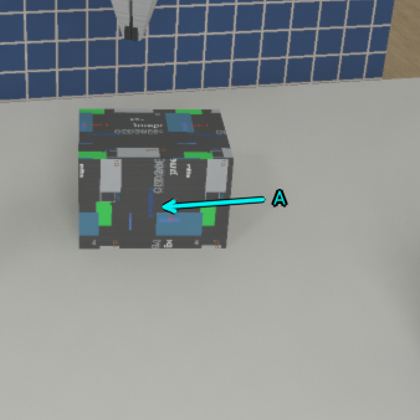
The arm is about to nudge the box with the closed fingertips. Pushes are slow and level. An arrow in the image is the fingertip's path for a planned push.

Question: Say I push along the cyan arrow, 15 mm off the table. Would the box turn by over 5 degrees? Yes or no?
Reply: Yes
